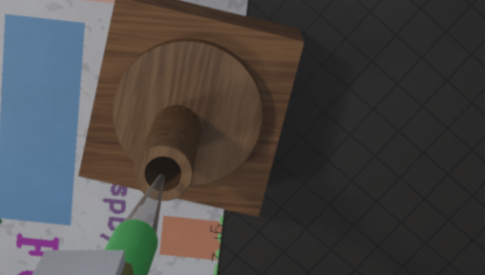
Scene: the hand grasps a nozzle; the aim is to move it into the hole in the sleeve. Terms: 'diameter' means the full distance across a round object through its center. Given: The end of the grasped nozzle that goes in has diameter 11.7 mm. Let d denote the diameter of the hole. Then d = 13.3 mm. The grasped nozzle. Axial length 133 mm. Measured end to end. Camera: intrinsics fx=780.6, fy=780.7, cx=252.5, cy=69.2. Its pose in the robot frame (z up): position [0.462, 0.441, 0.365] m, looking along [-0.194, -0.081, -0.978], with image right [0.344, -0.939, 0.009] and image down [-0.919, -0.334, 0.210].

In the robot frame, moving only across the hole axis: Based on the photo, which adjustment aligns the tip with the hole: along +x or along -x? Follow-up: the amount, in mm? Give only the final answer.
+x, 0.4 mm
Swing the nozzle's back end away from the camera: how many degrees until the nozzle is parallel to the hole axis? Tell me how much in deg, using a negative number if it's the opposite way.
0
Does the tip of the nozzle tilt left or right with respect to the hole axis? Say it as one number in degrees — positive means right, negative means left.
2
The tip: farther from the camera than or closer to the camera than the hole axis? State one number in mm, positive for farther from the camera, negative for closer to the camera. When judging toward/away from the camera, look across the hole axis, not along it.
0.4
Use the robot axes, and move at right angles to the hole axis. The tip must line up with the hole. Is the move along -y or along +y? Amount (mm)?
-y, 0.2 mm
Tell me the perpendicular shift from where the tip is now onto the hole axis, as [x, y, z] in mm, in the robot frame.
[0.4, -0.2, 0.0]
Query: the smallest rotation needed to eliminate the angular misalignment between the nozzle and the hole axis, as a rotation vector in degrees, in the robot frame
[2, 0, 0]
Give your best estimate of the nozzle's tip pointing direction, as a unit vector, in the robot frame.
[0.00, -0.04, -1.00]
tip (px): (161, 177)
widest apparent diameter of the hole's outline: 37 px
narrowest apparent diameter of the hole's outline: 35 px
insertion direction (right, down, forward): [-0.01, -0.21, 0.98]
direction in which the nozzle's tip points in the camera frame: [0.02, -0.20, 0.98]
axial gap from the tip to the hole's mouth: 2.6 mm
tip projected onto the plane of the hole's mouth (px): (162, 174)
